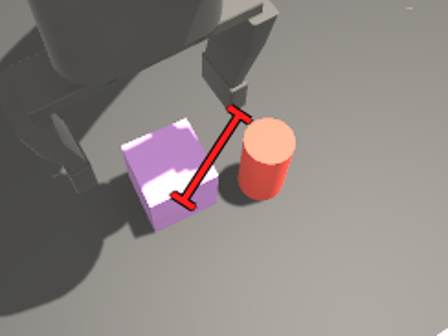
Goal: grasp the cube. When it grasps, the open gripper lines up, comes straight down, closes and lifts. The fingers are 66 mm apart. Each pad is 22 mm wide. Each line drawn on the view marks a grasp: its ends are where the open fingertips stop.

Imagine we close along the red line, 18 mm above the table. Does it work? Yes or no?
No
